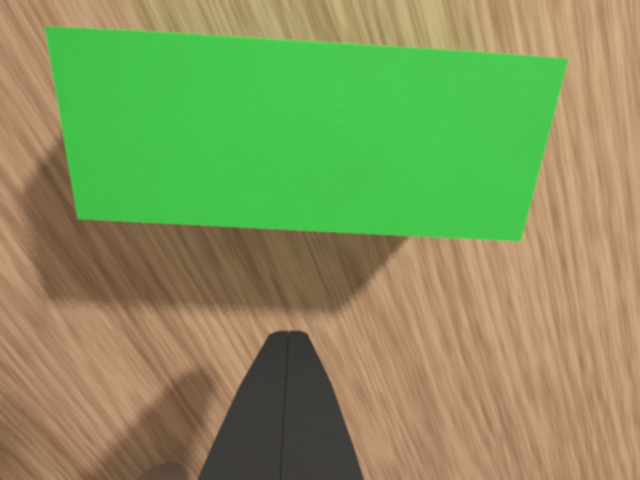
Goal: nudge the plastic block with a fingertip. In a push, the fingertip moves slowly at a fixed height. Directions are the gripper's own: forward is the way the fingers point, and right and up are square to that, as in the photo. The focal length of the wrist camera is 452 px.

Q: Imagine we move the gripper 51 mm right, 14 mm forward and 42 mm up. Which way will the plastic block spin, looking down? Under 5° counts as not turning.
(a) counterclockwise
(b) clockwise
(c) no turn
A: a

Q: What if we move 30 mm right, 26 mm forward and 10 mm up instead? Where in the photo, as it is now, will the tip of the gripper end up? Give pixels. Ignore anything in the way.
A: (389, 244)

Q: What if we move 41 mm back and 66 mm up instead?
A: (237, 286)

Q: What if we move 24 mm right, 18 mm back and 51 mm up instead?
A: (403, 245)

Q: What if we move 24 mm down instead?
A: (294, 382)

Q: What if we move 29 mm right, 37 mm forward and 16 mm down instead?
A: (374, 278)
